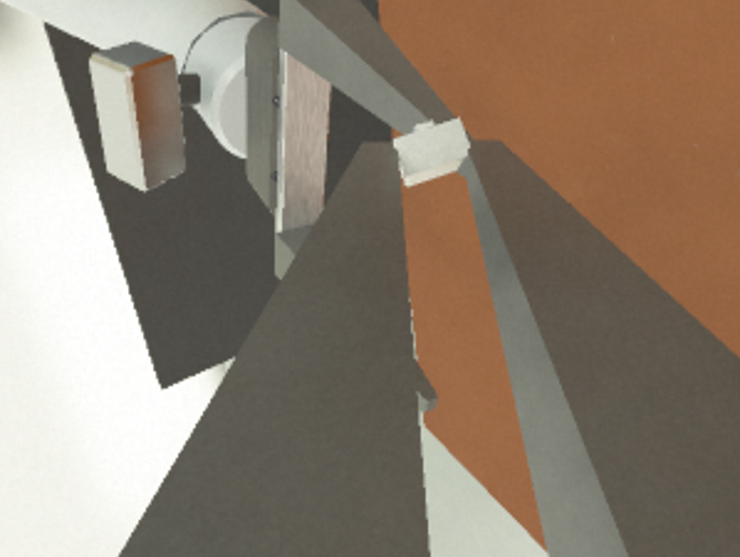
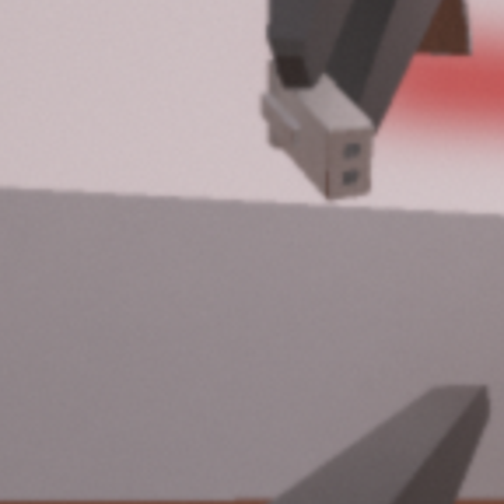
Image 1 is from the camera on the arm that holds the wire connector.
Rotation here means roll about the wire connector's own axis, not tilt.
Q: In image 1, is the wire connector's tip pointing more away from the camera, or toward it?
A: Away

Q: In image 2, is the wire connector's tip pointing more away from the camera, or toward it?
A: Toward

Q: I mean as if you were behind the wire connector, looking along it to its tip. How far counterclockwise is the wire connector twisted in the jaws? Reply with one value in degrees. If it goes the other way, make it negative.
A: 17.2
